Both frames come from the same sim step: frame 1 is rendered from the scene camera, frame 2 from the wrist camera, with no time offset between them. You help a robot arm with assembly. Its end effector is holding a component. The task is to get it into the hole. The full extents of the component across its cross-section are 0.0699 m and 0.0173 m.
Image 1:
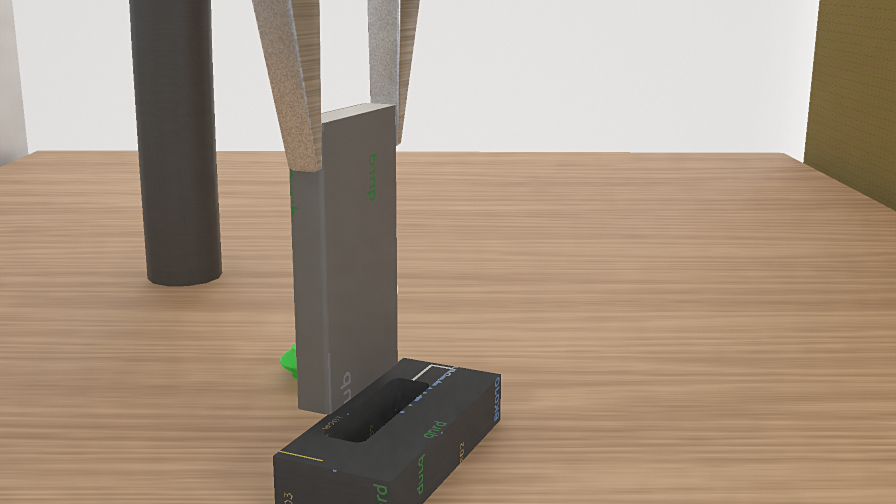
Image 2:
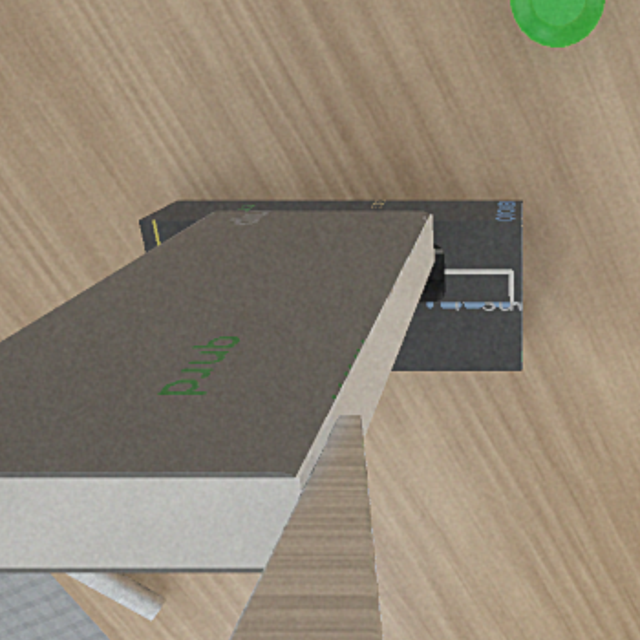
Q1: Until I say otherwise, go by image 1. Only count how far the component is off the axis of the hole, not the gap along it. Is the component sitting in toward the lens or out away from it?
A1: out
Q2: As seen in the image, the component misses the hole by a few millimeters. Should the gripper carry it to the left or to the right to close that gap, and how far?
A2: To the right, 13.5 mm
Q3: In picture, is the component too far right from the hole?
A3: No
